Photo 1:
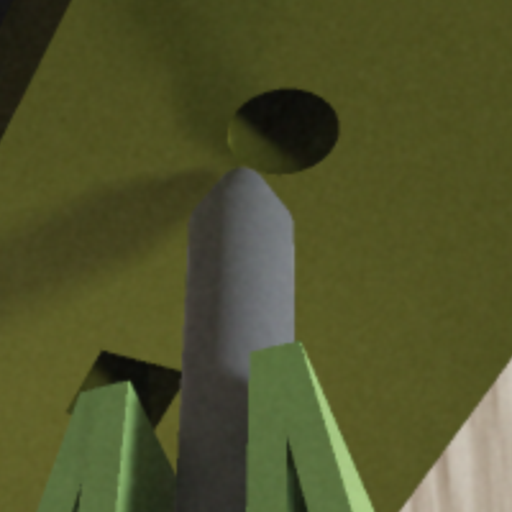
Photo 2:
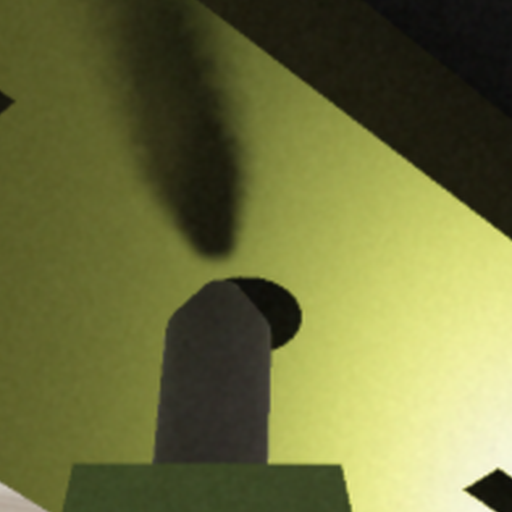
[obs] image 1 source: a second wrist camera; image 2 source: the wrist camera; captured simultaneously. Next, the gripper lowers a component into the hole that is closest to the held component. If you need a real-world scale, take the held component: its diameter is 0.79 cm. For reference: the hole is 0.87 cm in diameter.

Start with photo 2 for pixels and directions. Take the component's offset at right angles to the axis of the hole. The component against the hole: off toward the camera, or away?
toward the camera
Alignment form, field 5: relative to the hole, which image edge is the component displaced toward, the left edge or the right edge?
Left edge
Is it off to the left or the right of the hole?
left
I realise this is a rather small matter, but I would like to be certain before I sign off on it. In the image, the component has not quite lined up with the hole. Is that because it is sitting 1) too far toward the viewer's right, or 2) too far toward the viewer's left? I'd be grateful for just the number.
2
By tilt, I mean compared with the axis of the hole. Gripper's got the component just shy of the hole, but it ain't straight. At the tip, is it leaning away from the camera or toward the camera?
Away
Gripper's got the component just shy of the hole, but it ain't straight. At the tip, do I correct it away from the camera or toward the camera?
Toward
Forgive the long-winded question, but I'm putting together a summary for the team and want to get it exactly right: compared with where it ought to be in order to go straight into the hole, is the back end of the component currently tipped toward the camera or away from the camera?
Toward
